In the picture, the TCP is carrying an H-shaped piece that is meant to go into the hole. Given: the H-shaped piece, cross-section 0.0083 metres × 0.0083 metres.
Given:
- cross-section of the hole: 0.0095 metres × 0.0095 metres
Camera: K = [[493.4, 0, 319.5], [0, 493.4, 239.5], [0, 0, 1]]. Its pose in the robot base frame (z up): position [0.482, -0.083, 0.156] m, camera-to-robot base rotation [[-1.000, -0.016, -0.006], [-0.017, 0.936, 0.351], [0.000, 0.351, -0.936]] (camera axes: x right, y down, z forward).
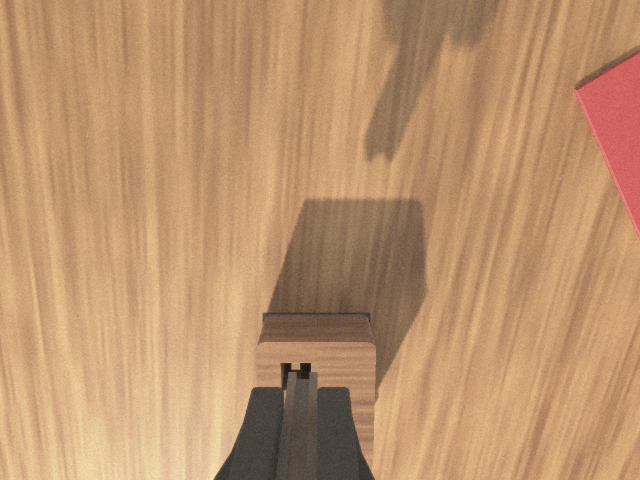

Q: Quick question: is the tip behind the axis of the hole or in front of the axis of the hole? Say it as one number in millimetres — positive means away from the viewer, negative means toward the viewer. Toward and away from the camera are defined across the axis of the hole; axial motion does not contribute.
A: -3.9
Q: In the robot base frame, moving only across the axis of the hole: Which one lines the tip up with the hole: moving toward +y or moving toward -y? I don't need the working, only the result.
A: +y
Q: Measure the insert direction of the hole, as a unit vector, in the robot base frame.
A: [0.00, 0.14, -0.99]
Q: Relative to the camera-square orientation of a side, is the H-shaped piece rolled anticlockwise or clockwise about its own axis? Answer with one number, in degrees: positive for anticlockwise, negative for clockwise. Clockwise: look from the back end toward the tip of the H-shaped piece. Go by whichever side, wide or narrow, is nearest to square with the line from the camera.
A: +4
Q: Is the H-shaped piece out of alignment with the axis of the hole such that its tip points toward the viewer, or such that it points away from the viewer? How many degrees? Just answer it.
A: toward, 2 degrees
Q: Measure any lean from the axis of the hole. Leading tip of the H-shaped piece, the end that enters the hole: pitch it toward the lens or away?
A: Away
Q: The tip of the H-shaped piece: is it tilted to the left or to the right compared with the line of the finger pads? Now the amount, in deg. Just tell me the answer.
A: 0 degrees
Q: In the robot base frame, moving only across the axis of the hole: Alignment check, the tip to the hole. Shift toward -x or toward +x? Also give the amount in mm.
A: +x, 2.6 mm
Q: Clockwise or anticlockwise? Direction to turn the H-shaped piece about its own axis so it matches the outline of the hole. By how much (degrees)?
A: 0 degrees
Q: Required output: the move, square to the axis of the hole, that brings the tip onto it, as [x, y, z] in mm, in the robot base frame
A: [2.6, 3.7, 0.5]
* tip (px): (303, 384)
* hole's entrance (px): (296, 376)
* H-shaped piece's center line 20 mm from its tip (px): (300, 426)
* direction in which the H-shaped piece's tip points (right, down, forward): [0.00, -0.24, 0.97]
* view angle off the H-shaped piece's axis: 30 degrees
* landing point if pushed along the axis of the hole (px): (304, 366)
